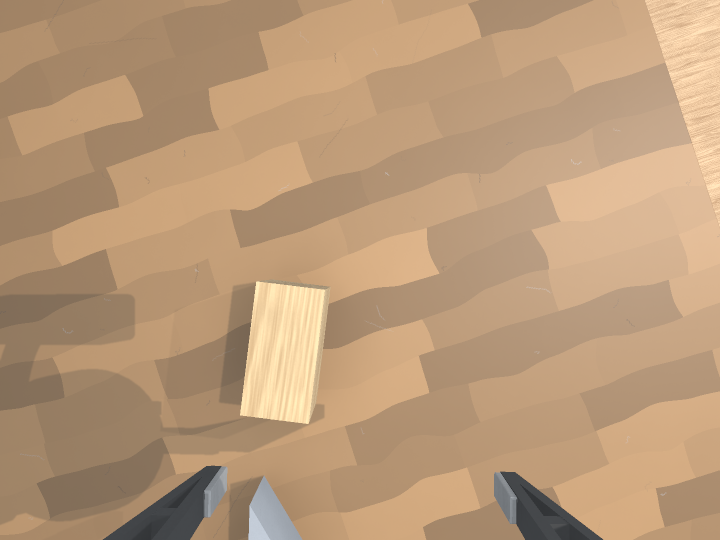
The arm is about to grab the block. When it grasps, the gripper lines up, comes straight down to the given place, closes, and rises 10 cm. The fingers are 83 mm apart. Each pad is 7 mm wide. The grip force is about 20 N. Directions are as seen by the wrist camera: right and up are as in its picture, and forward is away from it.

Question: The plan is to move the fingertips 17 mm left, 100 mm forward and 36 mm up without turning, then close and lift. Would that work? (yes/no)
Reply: yes

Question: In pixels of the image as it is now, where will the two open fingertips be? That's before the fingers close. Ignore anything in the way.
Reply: (253, 322) and (403, 325)

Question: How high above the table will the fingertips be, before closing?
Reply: 12 mm

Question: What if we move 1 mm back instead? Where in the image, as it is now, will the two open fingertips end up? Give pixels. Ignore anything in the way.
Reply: (227, 478) and (494, 484)

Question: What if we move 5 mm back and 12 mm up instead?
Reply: (221, 447) and (499, 453)

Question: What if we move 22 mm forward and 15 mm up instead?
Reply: (246, 407) and (474, 412)

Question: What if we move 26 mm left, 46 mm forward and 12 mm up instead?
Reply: (201, 395) and (396, 398)

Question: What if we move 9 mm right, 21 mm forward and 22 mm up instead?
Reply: (271, 387) and (500, 391)

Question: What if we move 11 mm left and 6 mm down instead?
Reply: (191, 495) and (457, 501)

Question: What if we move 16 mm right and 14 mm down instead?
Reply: (278, 523) and (544, 529)
